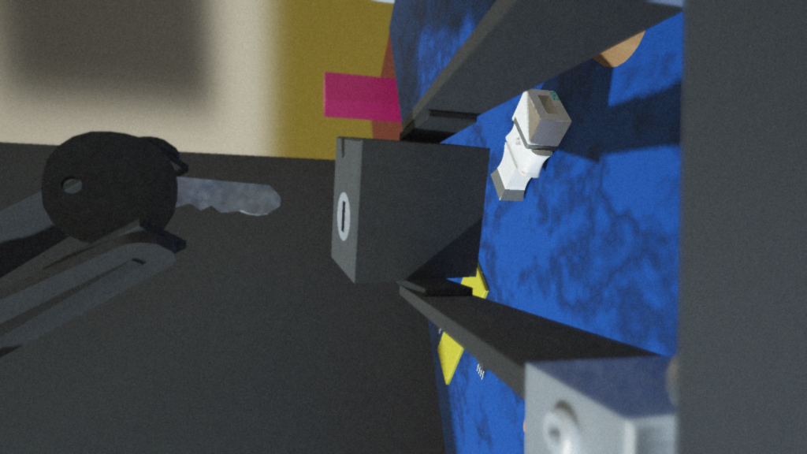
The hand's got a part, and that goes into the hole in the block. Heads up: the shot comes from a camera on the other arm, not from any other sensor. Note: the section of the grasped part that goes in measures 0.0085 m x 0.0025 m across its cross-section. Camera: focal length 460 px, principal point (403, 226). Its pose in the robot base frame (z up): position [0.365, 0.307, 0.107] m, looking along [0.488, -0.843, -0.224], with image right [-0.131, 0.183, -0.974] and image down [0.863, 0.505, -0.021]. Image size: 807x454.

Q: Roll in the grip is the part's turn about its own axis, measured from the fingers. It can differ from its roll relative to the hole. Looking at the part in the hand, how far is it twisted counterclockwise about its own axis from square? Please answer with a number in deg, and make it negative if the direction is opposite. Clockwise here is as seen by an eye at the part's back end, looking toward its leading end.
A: -28
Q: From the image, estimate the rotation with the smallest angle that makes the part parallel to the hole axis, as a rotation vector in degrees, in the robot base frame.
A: [4, 6, -1]
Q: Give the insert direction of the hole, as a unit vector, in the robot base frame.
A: [0.06, -0.15, -0.99]
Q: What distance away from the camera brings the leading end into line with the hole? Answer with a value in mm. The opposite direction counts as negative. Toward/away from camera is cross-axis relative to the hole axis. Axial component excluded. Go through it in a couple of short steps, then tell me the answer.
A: Leading end at (279, 202), hole at (343, 216)
Gap along the axis ≈ 18.8 mm
Pushed straight in, it lands at (344, 202)
Its miss has a component of 0.8 px toward the camera
Scale that way ≈ 0.87 px/mm
Offset = 0.8 / 0.87 = 0.9 mm
Final answer: 0.9
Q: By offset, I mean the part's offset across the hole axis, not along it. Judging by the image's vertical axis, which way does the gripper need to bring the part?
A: Down
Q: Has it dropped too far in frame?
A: No
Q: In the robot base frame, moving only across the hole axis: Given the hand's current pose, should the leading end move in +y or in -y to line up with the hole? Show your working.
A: Move down in the image ≈ 4.0 mm, along [0.88, 0.47, -0.02]
Move away from the camera ≈ 1.0 mm, along [0.47, -0.87, 0.16]
y: 4.0 × 0.47 + 1.0 × -0.87 = 1.0 mm
Final answer: +y
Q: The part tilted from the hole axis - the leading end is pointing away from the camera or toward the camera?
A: Away
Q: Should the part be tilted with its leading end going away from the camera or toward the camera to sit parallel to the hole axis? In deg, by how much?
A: Toward, 7°
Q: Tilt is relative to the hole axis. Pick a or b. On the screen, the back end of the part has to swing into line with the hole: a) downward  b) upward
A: a
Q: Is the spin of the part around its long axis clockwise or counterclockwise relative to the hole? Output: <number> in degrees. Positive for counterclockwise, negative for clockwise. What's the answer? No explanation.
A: 18
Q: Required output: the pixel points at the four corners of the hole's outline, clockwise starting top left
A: (342, 200), (345, 202), (344, 232), (341, 230)
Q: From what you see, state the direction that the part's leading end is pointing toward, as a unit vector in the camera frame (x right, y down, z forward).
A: [0.87, 0.05, 0.48]
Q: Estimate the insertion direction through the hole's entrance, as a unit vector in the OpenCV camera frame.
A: [0.93, -0.01, 0.38]
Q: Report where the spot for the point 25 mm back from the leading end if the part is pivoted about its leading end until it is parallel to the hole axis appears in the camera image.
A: (180, 200)
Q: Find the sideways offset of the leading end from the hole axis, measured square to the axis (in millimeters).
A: 4.2 mm
